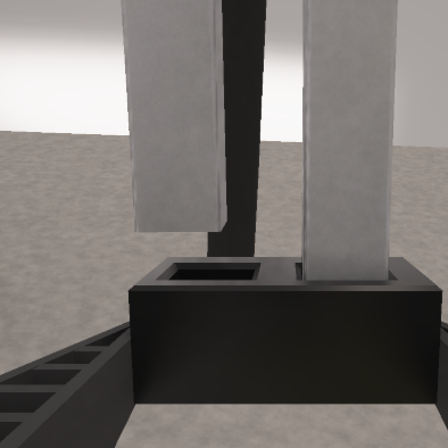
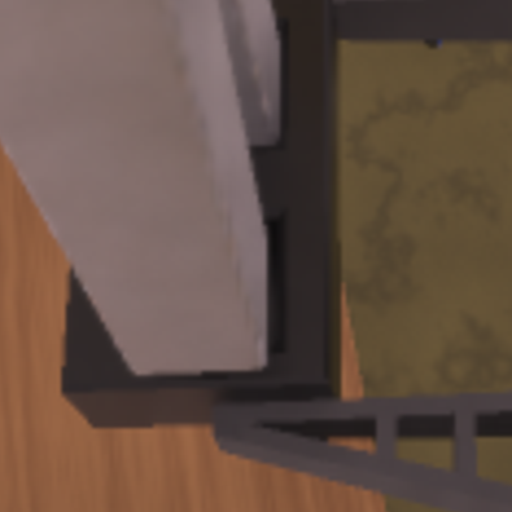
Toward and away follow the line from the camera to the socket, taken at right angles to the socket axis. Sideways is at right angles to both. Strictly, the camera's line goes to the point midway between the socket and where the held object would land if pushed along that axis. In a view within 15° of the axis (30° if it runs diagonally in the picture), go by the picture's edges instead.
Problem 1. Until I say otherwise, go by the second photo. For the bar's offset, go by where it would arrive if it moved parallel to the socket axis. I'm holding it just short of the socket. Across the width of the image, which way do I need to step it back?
To the right.
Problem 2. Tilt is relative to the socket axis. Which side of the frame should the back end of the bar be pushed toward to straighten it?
Left
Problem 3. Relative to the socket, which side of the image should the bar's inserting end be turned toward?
Right
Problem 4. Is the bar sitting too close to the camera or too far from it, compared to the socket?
Too close
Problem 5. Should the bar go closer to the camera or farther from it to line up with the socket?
Farther
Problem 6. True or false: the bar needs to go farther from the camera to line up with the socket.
True
